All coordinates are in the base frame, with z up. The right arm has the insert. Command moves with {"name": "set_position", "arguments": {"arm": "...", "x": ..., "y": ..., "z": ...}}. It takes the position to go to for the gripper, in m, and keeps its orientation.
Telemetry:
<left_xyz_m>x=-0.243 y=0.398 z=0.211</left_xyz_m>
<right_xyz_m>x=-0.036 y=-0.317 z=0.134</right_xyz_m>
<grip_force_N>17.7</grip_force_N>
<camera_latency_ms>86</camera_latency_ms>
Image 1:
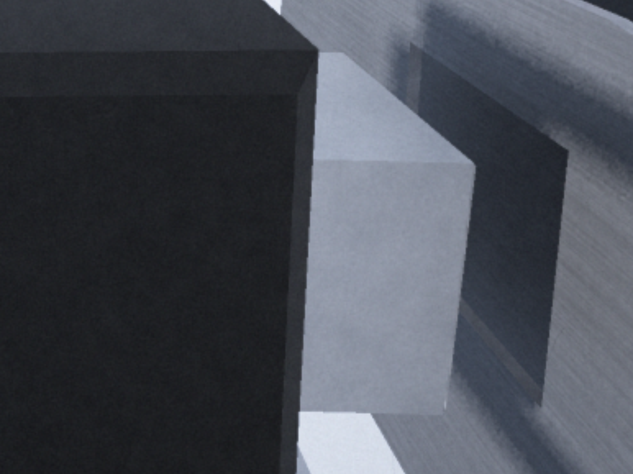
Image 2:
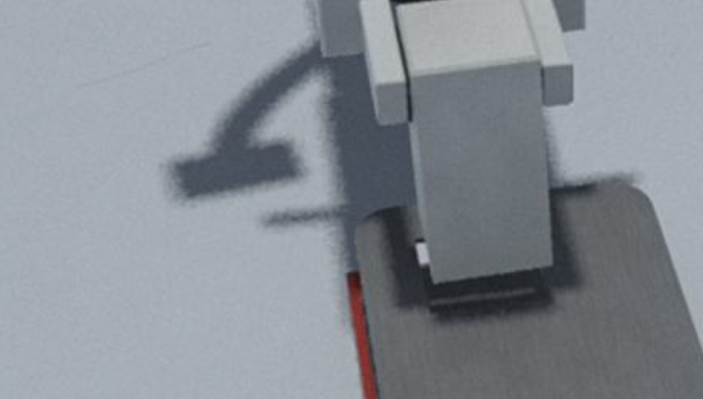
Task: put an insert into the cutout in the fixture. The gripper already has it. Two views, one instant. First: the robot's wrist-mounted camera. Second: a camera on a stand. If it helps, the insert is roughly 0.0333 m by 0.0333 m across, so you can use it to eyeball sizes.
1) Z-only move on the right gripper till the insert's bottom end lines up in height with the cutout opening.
{"name": "set_position", "arguments": {"arm": "right", "x": -0.036, "y": -0.317, "z": 0.124}}
